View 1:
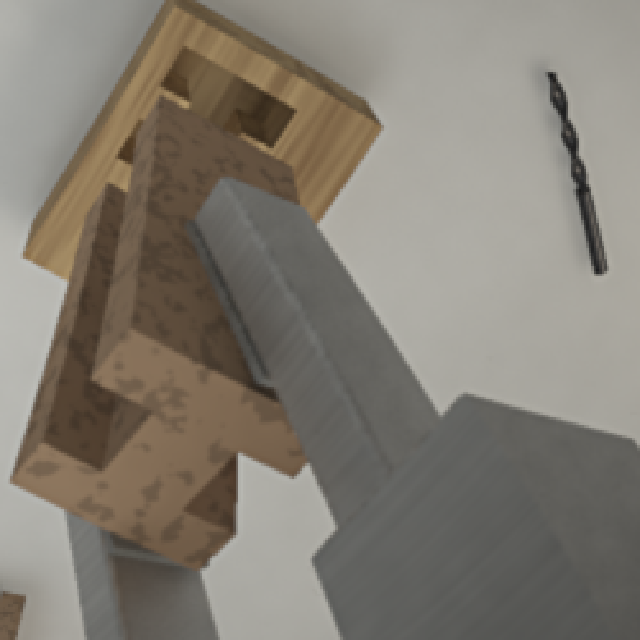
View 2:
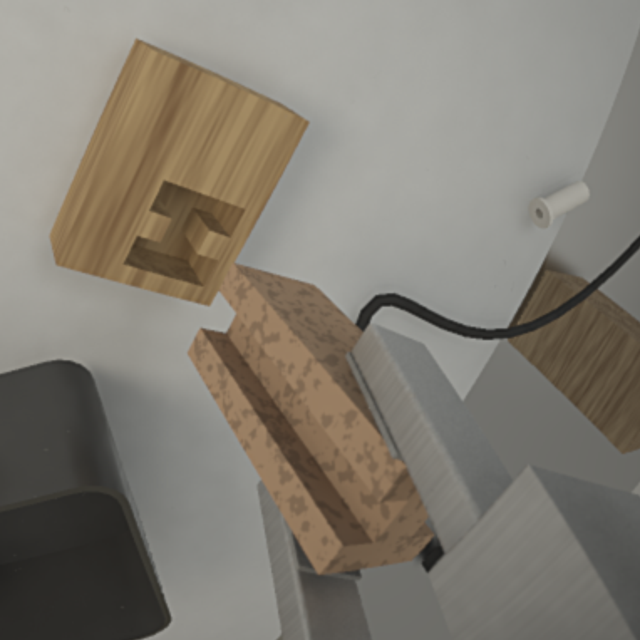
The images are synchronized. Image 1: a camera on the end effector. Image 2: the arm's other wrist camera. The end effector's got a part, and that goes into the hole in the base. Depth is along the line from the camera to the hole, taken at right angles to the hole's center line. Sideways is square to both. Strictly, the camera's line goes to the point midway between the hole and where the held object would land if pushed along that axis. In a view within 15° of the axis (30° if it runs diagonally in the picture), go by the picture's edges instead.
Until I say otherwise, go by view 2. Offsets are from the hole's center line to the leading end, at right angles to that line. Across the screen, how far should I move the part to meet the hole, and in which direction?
3 mm to the left

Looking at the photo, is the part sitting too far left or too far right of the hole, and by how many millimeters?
Too far right, 3 mm

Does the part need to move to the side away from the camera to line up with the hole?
No

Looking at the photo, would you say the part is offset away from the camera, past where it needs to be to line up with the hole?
Yes

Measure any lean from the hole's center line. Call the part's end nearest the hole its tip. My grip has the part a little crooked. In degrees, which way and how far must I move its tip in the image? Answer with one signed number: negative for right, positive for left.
-3°
